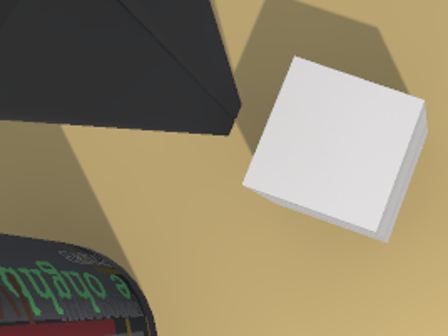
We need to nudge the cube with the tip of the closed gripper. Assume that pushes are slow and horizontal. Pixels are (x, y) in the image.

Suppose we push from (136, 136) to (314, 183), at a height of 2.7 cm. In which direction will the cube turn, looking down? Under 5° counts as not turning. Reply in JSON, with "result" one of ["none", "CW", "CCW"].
{"result": "CCW"}
